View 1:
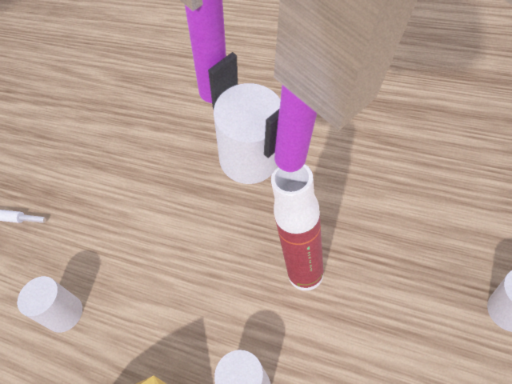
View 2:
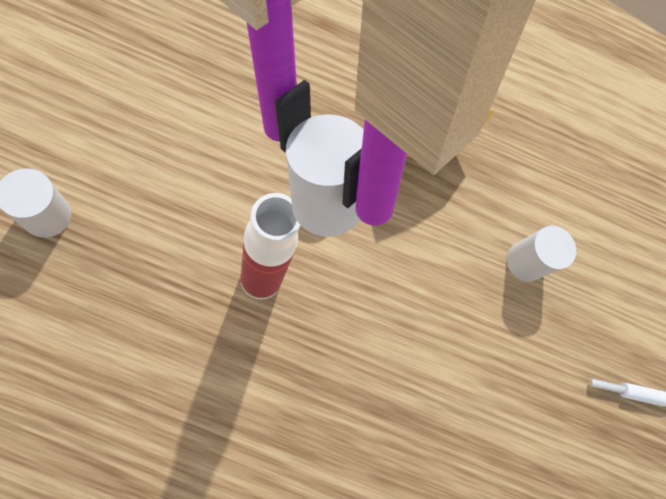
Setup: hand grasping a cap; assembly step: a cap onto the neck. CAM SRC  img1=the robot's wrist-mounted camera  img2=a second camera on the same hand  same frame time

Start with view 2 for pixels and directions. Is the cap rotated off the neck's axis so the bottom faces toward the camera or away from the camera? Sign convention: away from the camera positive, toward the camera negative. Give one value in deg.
-6

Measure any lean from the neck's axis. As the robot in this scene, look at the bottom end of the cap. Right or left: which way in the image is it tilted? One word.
right

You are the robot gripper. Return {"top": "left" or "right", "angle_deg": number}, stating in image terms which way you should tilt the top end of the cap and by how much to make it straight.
{"top": "right", "angle_deg": 12}

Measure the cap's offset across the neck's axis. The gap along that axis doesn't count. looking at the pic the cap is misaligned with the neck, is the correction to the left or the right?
to the left
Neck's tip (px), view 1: [291, 177]
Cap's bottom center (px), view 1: [248, 157]
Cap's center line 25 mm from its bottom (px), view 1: [248, 118]
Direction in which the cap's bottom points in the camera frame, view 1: [-0.01, 0.42, 0.91]
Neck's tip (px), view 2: [276, 216]
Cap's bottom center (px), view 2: [328, 204]
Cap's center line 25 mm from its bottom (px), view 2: [328, 156]
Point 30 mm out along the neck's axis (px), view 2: [285, 179]
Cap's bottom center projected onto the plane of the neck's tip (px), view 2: [320, 220]
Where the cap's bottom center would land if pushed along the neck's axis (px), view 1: [254, 180]
